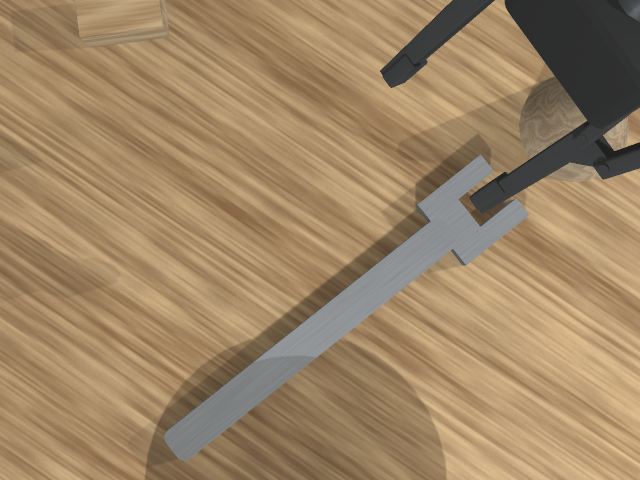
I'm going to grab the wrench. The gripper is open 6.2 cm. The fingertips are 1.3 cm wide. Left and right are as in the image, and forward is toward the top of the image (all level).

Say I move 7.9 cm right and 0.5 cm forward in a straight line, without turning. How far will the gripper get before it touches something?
All the way
